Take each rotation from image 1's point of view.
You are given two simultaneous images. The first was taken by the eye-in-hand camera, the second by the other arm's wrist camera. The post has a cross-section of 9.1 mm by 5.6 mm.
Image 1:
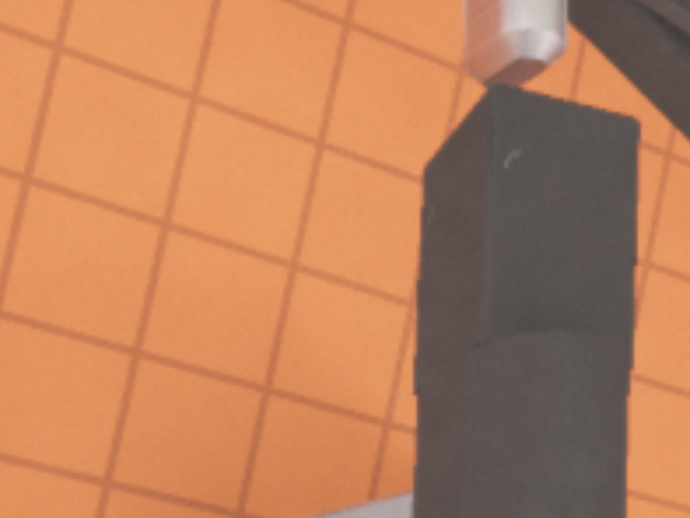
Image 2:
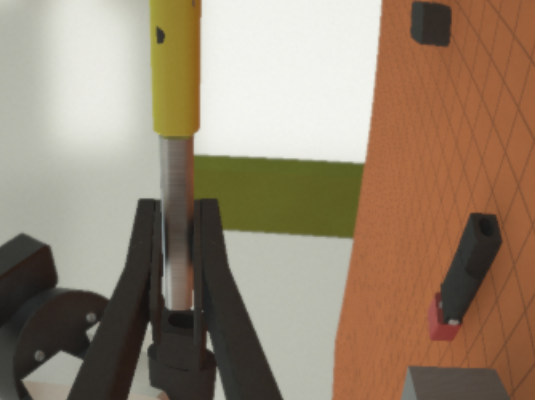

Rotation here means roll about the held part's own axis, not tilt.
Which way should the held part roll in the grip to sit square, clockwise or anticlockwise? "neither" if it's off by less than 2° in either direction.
Anticlockwise

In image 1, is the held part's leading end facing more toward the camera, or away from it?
Away
